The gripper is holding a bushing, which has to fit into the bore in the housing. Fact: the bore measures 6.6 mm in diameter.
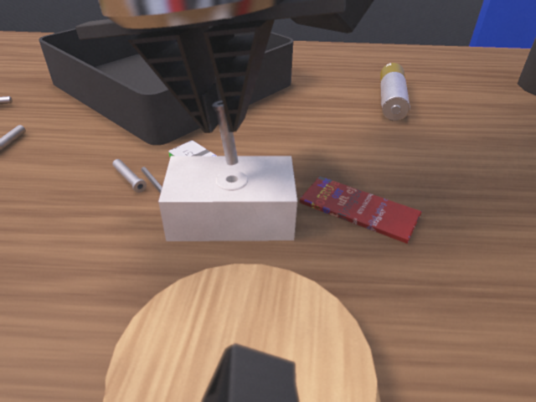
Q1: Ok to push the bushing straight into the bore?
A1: Not yet. Swing the bushing's top 8° right and 8° towards the camera, pivoting on its leading end. Move the bushing 0.7 mm left and 2.2 mm towards the camera. Then guide it straight in.
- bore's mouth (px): (231, 179)
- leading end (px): (232, 162)
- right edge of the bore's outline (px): (238, 178)
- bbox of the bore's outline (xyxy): [225, 175, 238, 182]
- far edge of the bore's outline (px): (231, 175)
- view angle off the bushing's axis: 64°
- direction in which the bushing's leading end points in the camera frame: [0.13, 0.84, 0.52]
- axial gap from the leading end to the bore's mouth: 8.9 mm
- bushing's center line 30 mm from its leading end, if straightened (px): (230, 109)
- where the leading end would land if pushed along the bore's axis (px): (233, 176)
